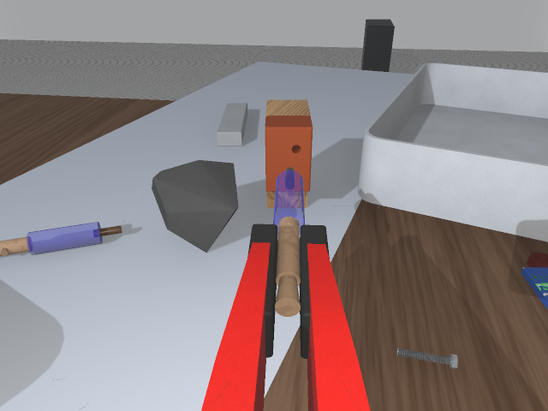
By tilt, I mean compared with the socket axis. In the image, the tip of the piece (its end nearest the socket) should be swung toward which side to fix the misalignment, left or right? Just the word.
left
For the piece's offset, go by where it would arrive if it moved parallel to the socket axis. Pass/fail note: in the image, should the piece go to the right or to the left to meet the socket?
To the right
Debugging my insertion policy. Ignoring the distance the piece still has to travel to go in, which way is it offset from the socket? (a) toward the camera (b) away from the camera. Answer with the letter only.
a
